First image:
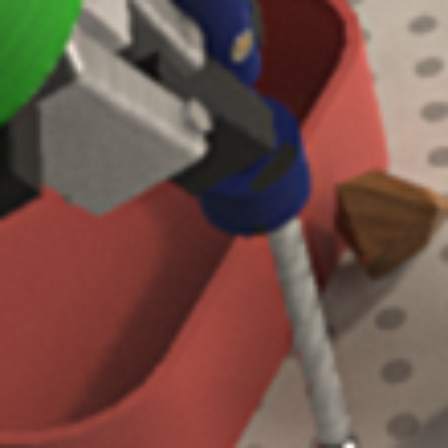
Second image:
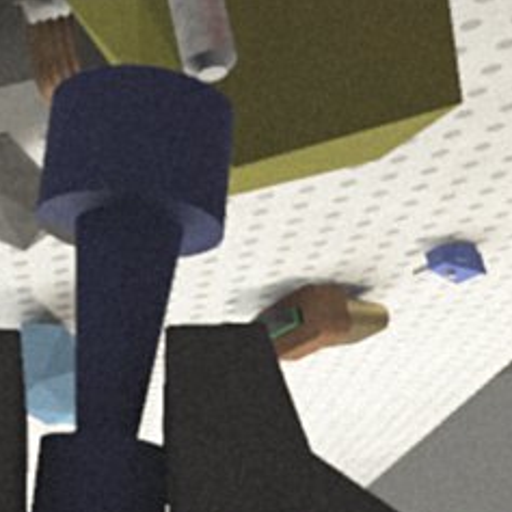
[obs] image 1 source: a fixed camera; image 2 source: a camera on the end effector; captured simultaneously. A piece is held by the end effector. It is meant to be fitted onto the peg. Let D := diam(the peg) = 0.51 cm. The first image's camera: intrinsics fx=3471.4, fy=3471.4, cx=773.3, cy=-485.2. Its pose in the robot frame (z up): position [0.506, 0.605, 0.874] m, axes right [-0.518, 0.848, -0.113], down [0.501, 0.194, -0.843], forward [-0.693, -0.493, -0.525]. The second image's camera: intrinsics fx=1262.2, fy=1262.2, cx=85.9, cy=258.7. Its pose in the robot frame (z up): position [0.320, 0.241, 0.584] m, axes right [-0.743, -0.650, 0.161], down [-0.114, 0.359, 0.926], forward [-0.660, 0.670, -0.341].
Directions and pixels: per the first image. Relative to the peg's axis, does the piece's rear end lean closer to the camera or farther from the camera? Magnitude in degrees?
15.8° closer
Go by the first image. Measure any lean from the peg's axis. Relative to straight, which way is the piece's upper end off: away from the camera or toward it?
Its upper end is off toward the camera.
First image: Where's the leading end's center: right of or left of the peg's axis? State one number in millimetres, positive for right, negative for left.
-2
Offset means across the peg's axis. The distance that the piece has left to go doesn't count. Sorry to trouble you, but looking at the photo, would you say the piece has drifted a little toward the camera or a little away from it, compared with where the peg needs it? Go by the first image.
toward
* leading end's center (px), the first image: (255, 188)
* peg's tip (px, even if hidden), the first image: (267, 169)
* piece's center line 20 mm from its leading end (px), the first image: (233, 113)
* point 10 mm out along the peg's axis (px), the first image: (254, 118)
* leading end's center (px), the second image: (142, 106)
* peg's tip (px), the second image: (212, 74)
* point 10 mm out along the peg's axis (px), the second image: (234, 170)
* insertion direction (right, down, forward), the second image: [-0.16, -0.93, 0.34]
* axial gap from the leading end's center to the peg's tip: 3 mm
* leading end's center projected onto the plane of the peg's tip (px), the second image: (136, 77)
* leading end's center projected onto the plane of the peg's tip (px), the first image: (259, 204)
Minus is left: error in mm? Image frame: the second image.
-7 mm
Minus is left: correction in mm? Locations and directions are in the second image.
7 mm
